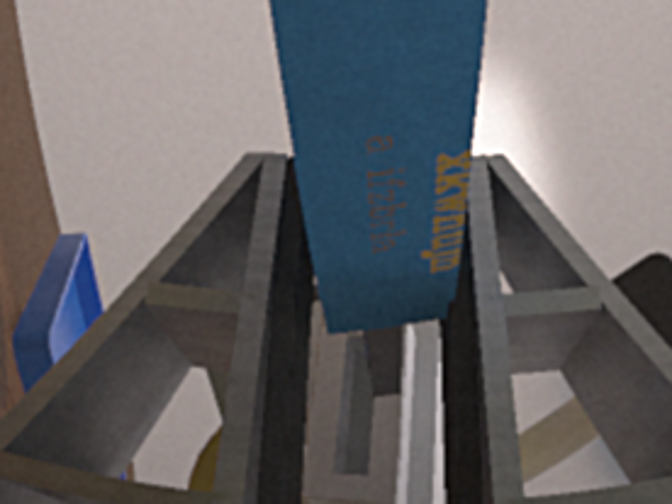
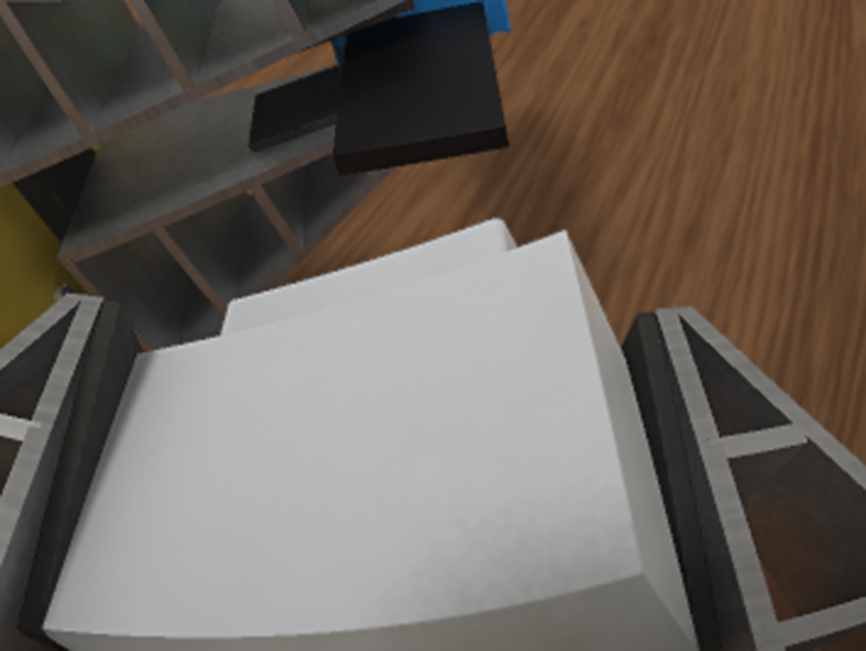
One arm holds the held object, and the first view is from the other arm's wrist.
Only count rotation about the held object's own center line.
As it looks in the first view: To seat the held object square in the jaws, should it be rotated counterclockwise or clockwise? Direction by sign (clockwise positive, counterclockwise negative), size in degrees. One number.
-26
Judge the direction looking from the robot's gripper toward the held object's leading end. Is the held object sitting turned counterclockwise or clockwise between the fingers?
counterclockwise
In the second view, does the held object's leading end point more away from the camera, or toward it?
away
